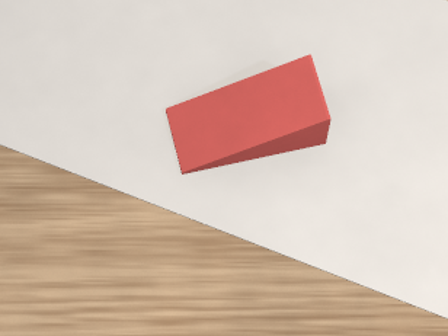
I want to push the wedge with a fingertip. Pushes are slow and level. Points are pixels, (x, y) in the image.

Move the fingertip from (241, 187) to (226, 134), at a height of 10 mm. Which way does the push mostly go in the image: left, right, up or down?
up

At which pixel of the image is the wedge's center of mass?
(266, 114)

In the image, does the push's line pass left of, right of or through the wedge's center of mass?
Left of it

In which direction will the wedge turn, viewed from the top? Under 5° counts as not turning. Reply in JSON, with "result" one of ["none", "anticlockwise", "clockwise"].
{"result": "clockwise"}
